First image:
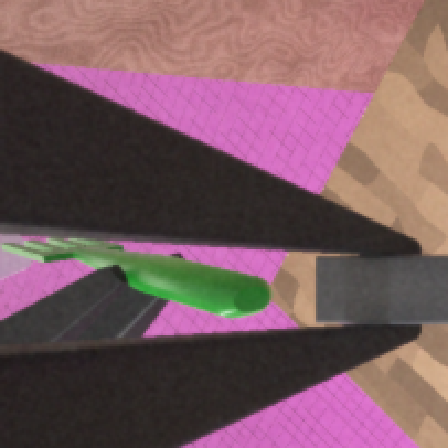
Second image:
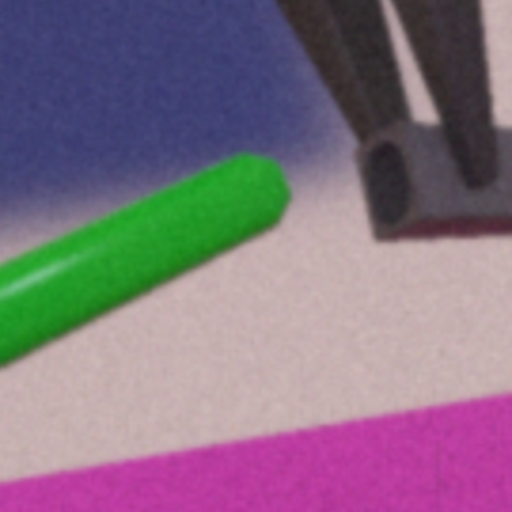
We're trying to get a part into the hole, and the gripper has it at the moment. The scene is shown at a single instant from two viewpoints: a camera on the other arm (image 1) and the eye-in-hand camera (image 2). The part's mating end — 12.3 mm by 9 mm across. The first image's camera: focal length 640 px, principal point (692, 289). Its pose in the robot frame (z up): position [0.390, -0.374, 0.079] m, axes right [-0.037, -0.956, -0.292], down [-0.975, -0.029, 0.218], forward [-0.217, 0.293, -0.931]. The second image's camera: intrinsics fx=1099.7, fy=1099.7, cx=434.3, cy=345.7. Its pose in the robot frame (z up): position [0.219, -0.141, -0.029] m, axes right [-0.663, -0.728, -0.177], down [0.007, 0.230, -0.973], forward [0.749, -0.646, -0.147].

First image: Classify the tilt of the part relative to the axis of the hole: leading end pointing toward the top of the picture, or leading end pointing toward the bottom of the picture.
Down

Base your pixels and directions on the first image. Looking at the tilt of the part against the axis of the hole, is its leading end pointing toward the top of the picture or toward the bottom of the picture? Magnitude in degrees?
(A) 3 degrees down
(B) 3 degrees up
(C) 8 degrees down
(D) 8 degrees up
C

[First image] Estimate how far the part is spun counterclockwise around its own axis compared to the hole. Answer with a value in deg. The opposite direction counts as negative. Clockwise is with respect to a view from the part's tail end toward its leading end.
-15

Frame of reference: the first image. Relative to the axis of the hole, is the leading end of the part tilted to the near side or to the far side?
Near side

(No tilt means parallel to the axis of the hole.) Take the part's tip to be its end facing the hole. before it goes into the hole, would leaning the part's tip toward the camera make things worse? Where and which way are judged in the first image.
yes

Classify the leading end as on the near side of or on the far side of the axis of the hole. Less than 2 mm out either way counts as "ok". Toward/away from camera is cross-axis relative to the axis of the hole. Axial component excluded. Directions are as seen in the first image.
ok

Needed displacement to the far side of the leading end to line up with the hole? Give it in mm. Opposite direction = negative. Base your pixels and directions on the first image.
-0.6
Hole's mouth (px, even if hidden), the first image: (344, 289)
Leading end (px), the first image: (252, 299)
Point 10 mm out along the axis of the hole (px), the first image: (304, 289)
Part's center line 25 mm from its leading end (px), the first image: (199, 284)
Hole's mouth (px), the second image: (387, 183)
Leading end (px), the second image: (277, 181)
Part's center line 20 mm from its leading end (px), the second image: (169, 234)
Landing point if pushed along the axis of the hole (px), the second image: (395, 182)
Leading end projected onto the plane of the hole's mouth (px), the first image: (346, 299)
